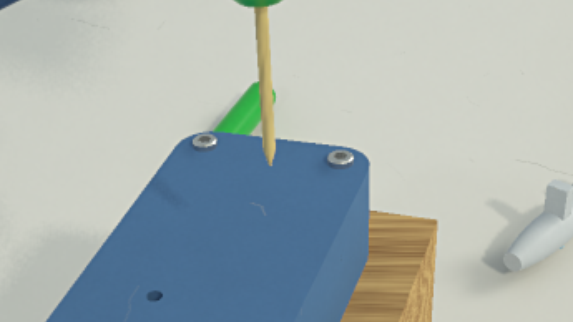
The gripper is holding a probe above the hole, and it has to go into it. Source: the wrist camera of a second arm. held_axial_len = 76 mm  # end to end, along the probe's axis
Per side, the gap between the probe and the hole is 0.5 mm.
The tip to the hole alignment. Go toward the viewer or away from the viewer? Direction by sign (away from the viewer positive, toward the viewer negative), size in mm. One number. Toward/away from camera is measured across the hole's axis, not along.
1.8
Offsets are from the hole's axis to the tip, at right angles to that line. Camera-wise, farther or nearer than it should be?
Nearer
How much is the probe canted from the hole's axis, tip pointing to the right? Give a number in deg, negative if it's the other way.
0
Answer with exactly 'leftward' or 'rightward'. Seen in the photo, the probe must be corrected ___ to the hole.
leftward
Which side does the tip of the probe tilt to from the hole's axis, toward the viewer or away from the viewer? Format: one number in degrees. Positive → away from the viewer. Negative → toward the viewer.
-1
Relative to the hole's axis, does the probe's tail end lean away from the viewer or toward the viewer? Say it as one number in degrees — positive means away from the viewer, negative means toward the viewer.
1
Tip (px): (270, 165)
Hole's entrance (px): (154, 296)
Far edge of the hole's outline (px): (154, 290)
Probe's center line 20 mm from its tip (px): (262, 36)
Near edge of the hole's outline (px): (154, 301)
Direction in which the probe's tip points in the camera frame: [0.11, 0.78, 0.61]
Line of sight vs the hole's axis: 52°
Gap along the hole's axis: 23.2 mm
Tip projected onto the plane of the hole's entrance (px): (276, 291)
